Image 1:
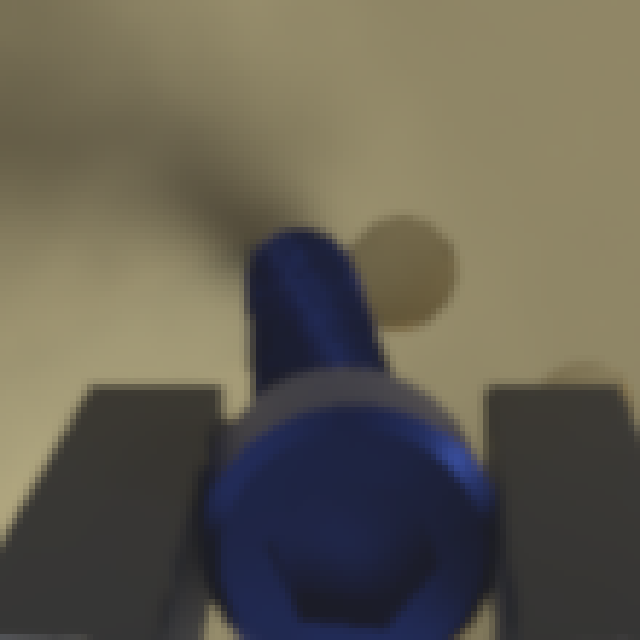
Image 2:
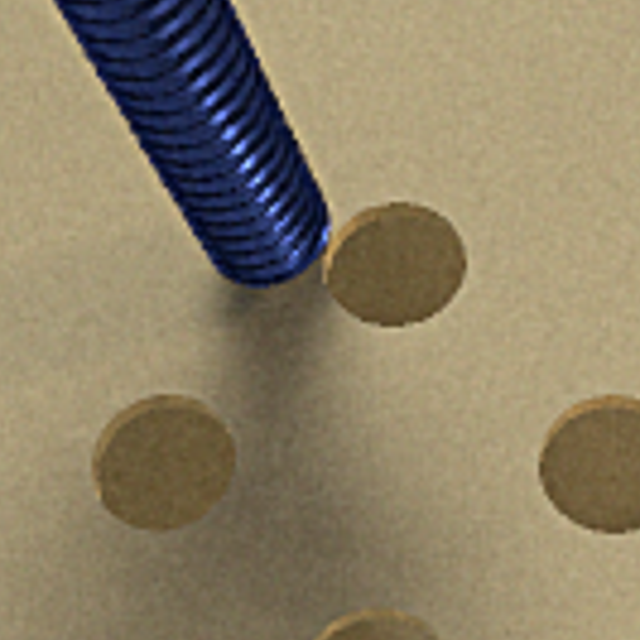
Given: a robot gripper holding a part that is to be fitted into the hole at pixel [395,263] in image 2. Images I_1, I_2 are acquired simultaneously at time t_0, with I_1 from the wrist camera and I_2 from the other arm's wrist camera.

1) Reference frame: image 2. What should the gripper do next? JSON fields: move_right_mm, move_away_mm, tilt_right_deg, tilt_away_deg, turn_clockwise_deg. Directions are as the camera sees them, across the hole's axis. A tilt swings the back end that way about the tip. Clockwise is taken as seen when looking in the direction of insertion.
{"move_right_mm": 10.3, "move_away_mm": -4.4, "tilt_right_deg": 8, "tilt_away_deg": -4, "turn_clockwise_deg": 0}
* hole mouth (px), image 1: [399, 274]
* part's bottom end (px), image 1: [301, 279]
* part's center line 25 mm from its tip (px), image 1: [312, 338]
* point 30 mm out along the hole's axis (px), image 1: [479, 344]
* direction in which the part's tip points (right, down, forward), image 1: [-0.10, -0.22, 0.97]
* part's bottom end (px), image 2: [269, 234]
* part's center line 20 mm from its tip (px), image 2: [200, 105]
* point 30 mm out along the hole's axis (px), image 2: [363, 68]
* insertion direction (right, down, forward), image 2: [-0.02, 0.44, 0.90]
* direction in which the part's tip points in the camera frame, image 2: [0.13, 0.46, 0.88]
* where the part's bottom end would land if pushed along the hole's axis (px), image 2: [273, 248]
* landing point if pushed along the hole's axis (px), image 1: [296, 274]
